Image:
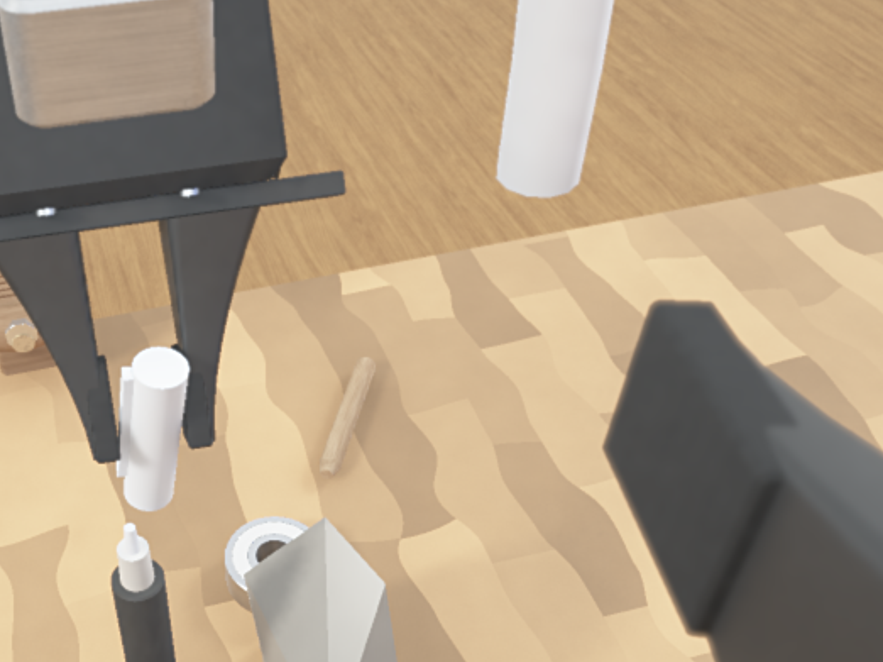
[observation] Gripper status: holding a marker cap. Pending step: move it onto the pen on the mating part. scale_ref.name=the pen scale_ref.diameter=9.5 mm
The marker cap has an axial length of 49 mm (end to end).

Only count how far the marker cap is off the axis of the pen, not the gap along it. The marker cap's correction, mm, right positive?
-6.5 mm

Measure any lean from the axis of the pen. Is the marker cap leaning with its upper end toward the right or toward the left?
Its upper end is leaning toward the right.

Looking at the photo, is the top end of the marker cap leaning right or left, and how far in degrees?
Right, 8°

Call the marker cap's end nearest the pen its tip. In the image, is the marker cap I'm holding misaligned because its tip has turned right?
No

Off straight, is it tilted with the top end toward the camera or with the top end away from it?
Top toward

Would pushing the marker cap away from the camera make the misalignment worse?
Yes

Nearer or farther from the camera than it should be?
farther
